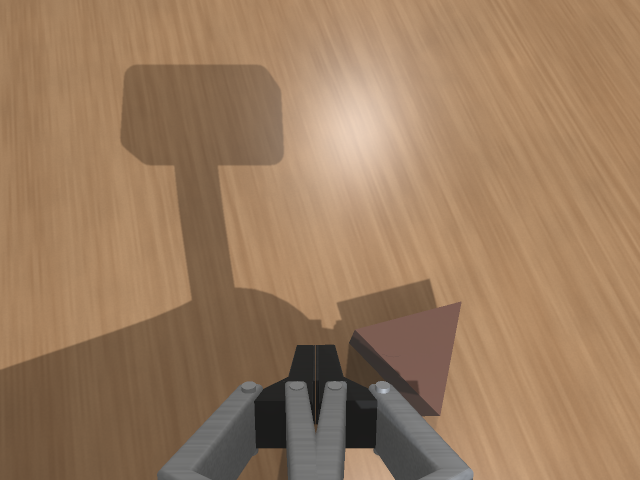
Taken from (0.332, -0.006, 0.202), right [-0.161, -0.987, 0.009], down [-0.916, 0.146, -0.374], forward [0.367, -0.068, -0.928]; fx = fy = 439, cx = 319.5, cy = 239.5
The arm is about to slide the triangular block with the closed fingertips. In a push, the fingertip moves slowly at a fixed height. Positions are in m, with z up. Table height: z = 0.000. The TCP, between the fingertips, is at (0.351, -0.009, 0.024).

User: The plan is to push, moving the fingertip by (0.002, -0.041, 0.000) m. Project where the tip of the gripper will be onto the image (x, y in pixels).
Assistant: (414, 341)

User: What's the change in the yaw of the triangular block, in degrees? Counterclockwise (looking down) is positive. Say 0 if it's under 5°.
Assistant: -37
